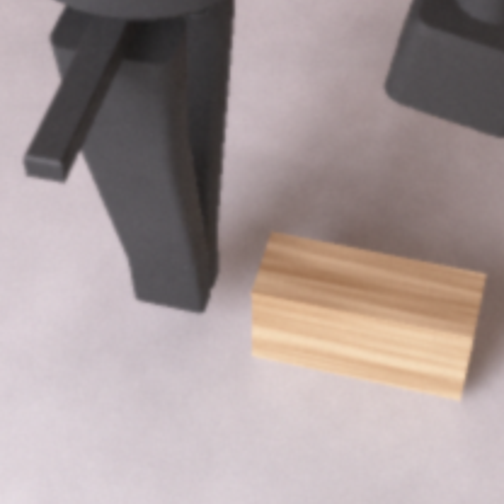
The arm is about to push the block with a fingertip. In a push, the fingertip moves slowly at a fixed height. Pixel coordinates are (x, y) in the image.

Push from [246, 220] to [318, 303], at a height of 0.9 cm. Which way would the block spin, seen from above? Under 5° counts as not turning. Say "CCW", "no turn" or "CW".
CCW
